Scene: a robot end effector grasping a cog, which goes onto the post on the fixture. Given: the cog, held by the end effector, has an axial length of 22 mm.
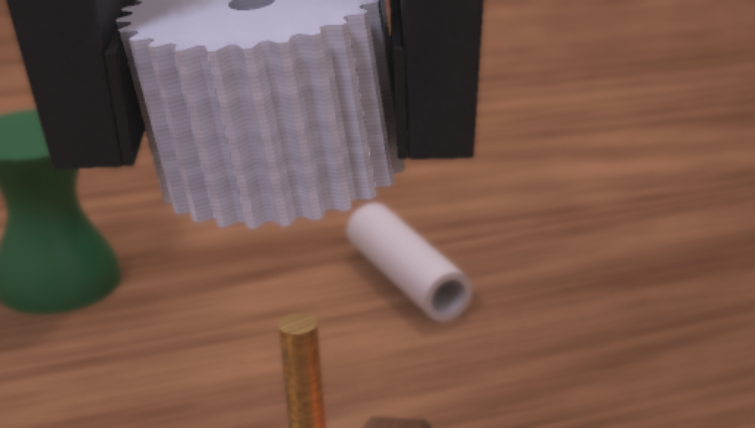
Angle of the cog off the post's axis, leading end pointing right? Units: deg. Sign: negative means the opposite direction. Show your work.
Leading end at [286, 169]
20 mm back along its center line: [254, 17]
If it were straight, that would be at [271, 17]
The difference has a component of 16.9 px left
At about 8.6 px/mm, that's 16.9 / 8.6 = 2.0 mm
Its rear end leans asin(2.0 / 20) = 6° that way, so its leading end points right
Answer: 6

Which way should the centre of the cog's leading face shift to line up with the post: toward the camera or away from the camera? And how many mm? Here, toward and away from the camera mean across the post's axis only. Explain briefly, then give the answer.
Leading end at [286, 169], post at [297, 323]
Gap along the axis ≈ 22.1 mm
Pushed straight on, it lands at [299, 315]
Its miss has a component of 8.1 px away from the camera
Scale that way ≈ 3.9 px/mm
Offset = 8.1 / 3.9 = 2.1 mm
Answer: Toward, 2.1 mm
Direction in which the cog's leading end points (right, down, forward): [0.05, 0.83, 0.56]
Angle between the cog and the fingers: 6°
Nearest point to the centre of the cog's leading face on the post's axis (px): [283, 176]
